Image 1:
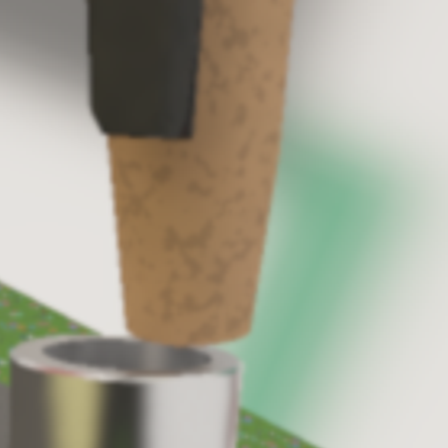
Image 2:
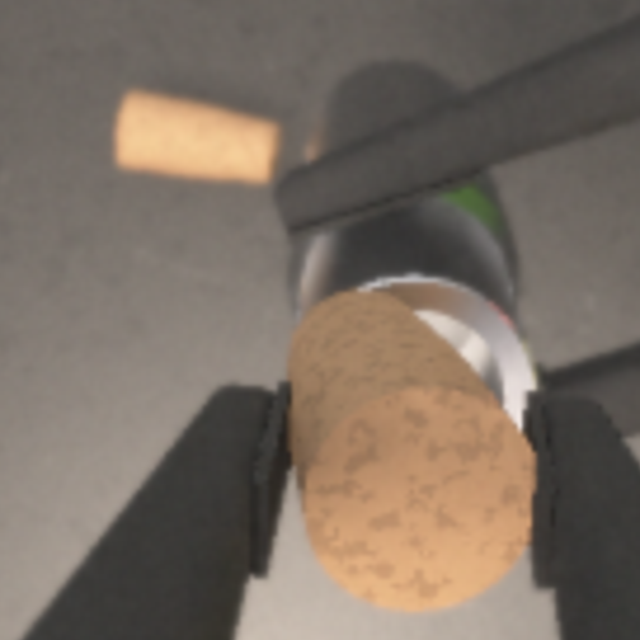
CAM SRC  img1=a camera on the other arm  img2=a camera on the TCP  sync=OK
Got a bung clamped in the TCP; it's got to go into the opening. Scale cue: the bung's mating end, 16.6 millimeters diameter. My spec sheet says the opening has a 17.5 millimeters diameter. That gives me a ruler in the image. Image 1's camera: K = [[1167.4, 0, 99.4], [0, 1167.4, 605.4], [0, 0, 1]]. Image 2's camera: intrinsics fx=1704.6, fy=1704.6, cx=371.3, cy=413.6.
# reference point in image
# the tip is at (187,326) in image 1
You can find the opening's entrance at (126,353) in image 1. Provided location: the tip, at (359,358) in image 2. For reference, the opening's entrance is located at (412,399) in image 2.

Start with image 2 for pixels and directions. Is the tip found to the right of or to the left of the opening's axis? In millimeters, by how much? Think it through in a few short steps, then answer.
Tip at (359,358), opening at (412,399)
Gap along the axis ≈ 2.5 mm
Pushed straight in, it lands at (359,350)
Its miss has a component of 51.4 px left
Scale that way ≈ 10.68 px/mm
Offset = 51.4 / 10.68 = 4.8 mm
Final answer: 4.8 mm left
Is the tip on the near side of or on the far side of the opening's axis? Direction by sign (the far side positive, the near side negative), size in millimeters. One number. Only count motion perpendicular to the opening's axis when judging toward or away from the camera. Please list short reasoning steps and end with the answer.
Image 2: tip at (359,358), opening at (412,399)
Image 1: tip at (187,326), opening at (126,353)
Let g be the gap along the axis, d the offset away from image 2's camera, and s the offset to the right in image 2
s ≈ -4.8 mm
In image 2 it looks -4.0 mm out along the axis: 0.33 g + 0.94 d + 0.04 s = -4.0
In image 1 it looks 3.1 mm out along the axis: 0.98 g + 0.05 d - 0.17 s = 3.1
Solving: g = 2.6 mm, d = -5.0 mm
Final answer: -5.0
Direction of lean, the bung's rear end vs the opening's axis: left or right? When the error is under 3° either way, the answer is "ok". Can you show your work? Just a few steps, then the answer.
Tip at (359,358)
30 mm back along its center line: (412,478)
If it were straight, that would be at (356,480)
The difference has a component of 56.5 px right
At about 13.3 px/mm, that's 56.5 / 13.3 = 4.2 mm
Its rear end leans asin(4.2 / 30) = 8° that way, so its tip points left
Final answer: right
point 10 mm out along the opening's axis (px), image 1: (132,252)
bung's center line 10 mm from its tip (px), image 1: (190,227)
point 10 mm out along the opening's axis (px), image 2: (414,436)
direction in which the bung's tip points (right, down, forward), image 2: [-0.14, -0.33, 0.93]
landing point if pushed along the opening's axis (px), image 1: (185,351)
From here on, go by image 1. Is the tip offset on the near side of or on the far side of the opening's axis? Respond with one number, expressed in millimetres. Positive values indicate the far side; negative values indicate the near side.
3.3
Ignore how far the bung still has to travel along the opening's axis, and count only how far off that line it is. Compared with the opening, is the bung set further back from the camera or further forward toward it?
Further back
